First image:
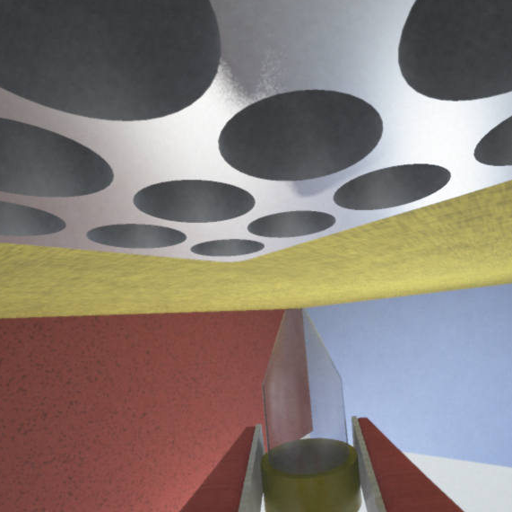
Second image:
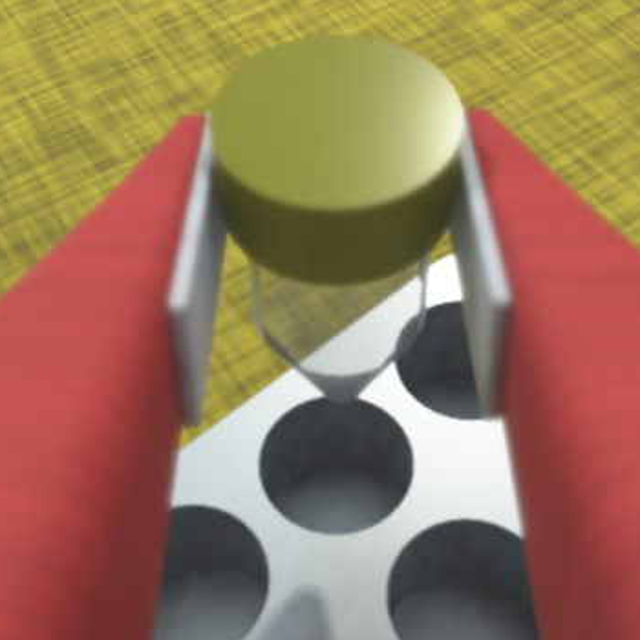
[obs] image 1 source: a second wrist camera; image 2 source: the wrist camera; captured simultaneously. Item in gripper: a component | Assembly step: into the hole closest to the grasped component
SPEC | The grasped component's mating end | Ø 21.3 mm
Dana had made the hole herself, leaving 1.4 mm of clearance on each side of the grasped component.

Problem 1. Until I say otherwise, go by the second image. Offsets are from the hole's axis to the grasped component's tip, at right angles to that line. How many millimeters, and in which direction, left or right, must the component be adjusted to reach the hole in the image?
1.1 mm, left

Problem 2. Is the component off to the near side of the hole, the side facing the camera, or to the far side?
near

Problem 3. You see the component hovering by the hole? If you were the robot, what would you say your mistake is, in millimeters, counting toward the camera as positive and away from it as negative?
+0.9 mm

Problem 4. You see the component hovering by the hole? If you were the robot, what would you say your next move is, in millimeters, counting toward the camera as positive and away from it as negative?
-0.9 mm
